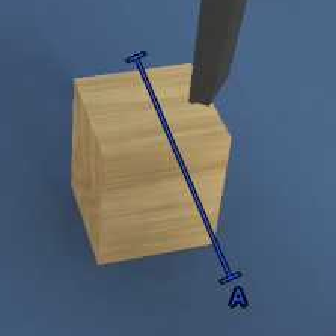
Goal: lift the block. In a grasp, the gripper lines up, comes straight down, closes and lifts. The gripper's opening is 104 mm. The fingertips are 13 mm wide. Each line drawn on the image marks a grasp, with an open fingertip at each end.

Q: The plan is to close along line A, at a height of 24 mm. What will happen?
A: It's held firmly, and lifts cleanly.
